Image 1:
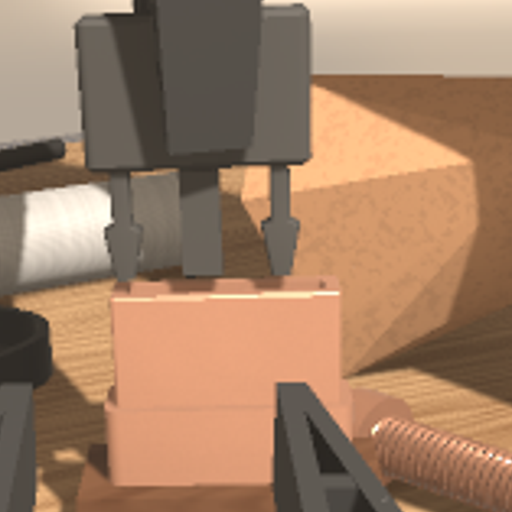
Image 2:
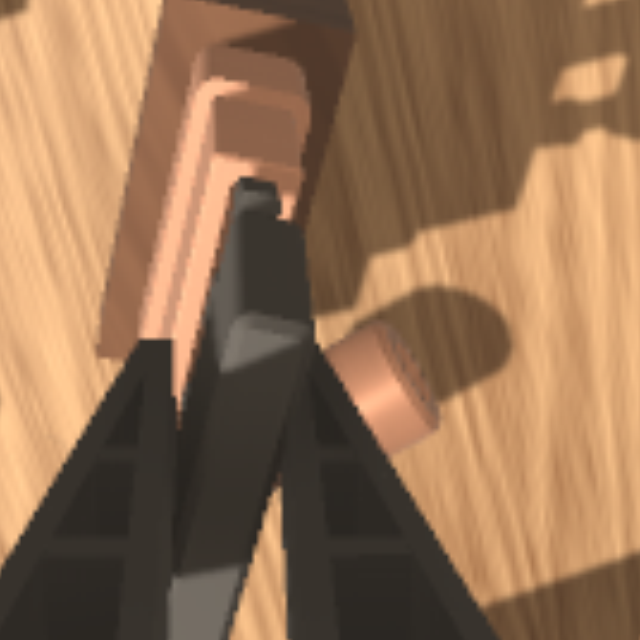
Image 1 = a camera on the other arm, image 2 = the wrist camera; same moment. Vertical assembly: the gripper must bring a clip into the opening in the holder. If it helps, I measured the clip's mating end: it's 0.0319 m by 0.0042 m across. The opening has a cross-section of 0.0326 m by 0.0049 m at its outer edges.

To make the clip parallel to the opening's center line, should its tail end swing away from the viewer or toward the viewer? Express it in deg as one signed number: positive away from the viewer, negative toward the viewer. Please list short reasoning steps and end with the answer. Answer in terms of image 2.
If it were straight, the clip would be seen about 26° from end-on
It's seen about 25° from end-on
Its tail end leans 26 - 25 = 1° toward the viewer, so its leading end points away from the viewer
Answer: 1

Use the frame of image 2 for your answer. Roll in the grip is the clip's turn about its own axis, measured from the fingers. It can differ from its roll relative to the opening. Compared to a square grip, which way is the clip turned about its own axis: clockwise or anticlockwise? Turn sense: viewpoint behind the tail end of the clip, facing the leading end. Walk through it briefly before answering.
Across its leading end, its midline runs from (208, 293) to (246, 301)
Square in the fingers, that would run from (208, 297) to (246, 297)
So it's rolled about 13° clockwise
Answer: clockwise

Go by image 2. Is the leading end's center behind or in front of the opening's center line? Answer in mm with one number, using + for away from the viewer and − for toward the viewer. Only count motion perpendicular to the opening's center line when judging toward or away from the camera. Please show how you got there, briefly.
Image 2: leading end at (227, 297), opening at (222, 315)
Image 1: leading end at (203, 274), opening at (224, 287)
Let g be the gap along the axis, d the offset away from image 2's camera, and s the offset to the right in image 2
s ≈ 0.6 mm
In image 2 it looks -2.0 mm out along the axis: 0.45 g + 0.89 d = -2.0
In image 1 it looks 2.2 mm out along the axis: 0.96 g + 0.07 d + 0.28 s = 2.2
Solving: g = 2.4 mm, d = -3.4 mm
Answer: -3.4
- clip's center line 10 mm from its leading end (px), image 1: (200, 215)
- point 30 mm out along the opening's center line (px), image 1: (219, 104)
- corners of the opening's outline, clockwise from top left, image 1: (127, 285), (323, 279), (324, 288), (125, 294)
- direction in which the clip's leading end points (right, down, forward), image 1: [0.06, 0.92, 0.40]
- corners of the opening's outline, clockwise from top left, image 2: (232, 179), (276, 188), (213, 440), (172, 433)
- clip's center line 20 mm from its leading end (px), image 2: (228, 383)
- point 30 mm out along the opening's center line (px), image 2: (226, 455)
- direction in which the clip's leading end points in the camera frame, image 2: [0.00, -0.48, 0.88]
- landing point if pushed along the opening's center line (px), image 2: (227, 288)
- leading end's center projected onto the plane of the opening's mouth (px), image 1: (204, 287)
